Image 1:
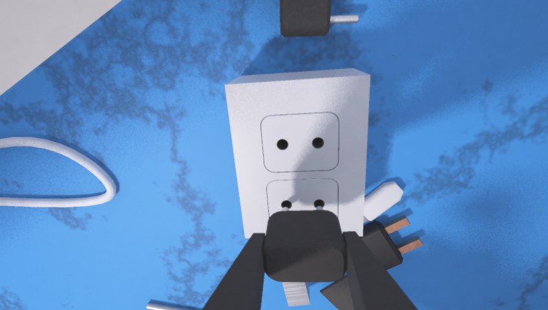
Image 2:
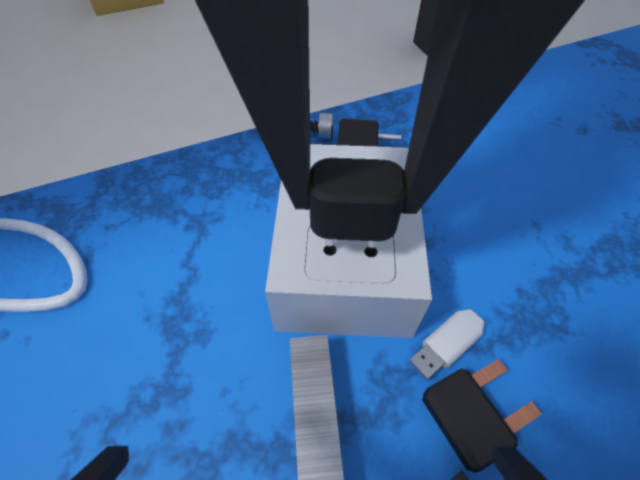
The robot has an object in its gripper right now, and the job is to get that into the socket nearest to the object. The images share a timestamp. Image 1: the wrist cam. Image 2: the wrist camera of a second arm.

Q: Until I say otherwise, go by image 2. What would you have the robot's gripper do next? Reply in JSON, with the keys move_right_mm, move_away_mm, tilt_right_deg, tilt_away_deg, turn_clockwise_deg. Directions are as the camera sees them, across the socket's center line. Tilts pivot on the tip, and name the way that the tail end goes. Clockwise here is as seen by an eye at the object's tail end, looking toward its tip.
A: {"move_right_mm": 0.3, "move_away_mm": -0.3, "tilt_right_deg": 0, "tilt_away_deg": 0, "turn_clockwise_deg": 0}
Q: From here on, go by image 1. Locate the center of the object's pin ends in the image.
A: (302, 209)
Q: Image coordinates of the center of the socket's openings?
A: (302, 204)
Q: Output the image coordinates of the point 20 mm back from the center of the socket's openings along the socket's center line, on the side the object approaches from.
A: (303, 224)
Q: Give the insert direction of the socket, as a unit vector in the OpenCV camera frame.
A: [0.07, -0.36, 0.93]
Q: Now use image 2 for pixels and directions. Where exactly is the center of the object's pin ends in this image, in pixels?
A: (350, 243)
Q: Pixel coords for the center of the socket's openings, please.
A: (350, 250)
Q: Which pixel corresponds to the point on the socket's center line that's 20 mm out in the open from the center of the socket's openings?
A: (353, 225)
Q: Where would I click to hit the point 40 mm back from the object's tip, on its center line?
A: (357, 182)
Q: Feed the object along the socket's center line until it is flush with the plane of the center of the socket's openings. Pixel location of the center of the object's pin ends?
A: (349, 250)
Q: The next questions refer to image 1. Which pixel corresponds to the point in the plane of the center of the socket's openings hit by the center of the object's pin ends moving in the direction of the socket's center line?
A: (302, 204)
